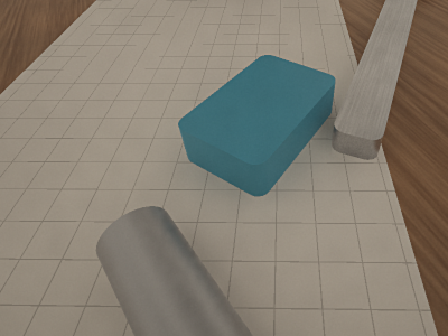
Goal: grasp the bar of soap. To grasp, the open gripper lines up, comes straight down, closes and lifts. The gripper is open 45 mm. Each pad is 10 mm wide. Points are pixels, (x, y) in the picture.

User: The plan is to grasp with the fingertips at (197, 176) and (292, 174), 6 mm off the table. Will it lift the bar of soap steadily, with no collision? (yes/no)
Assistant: no
